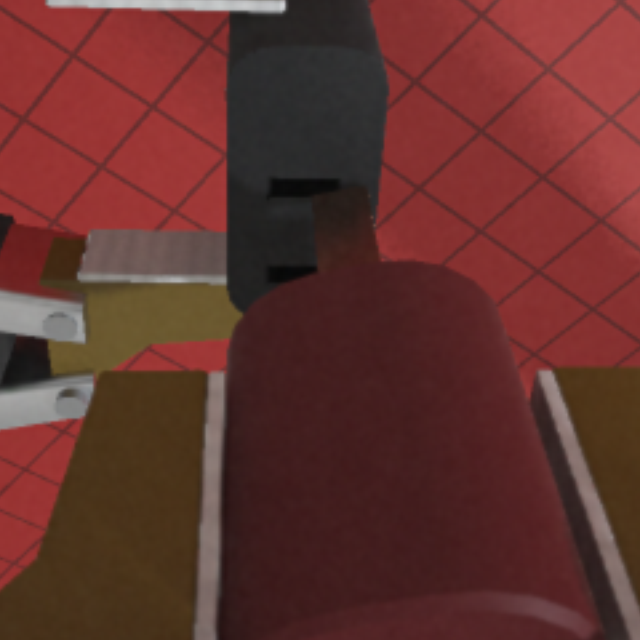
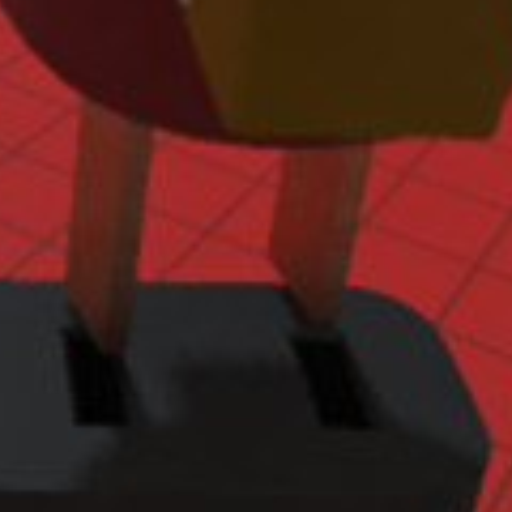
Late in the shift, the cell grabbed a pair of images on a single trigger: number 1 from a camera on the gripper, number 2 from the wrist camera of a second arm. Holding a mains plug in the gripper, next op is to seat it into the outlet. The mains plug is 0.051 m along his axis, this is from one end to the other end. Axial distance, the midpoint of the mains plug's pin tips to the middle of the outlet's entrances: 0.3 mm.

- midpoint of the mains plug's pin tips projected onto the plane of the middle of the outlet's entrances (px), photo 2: (199, 311)
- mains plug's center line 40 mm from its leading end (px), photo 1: (396, 562)
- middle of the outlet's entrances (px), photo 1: (301, 234)
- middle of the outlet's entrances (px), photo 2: (215, 376)

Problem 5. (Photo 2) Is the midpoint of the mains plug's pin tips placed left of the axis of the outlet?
yes

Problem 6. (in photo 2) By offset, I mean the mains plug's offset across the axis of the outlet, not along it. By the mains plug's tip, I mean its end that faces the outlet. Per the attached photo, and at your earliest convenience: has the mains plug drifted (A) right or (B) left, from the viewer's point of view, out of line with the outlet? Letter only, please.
B

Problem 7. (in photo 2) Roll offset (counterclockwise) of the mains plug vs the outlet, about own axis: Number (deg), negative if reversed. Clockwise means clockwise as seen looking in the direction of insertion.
14.0

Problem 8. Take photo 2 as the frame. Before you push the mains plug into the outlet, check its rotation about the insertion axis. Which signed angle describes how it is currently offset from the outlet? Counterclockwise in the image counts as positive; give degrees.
+14.0°
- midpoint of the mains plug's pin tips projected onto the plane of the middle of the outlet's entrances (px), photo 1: (349, 235)

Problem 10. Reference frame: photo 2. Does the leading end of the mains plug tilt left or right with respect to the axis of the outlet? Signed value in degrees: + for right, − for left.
0.0

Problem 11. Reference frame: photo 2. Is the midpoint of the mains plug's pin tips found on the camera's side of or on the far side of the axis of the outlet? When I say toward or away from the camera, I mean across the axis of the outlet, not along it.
far side
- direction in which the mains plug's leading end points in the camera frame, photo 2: [-0.04, 0.88, 0.48]
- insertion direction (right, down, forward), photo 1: [-0.04, -0.51, 0.86]
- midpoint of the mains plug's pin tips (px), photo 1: (349, 236)
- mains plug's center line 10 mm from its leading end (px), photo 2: (221, 157)

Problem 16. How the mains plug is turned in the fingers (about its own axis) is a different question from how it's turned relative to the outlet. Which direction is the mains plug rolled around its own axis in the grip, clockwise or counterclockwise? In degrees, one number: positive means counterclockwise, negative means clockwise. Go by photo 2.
14.0
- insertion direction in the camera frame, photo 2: [-0.04, 0.88, 0.48]
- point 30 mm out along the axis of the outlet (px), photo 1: (317, 452)

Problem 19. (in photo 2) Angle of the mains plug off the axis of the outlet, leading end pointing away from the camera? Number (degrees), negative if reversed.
0.0

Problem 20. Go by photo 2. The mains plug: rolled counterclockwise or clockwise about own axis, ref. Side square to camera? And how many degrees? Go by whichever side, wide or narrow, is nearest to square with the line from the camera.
counterclockwise, 28.6 degrees
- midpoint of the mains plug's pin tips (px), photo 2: (199, 307)

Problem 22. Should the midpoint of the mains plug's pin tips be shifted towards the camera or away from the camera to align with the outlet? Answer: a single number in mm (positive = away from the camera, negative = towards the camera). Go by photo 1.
-1

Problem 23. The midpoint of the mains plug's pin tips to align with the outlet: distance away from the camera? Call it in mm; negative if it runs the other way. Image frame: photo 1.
-1

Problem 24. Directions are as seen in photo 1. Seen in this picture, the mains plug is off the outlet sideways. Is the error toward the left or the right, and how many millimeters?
Toward the right, 6 mm

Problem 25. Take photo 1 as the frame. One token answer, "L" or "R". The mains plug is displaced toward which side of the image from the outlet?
R
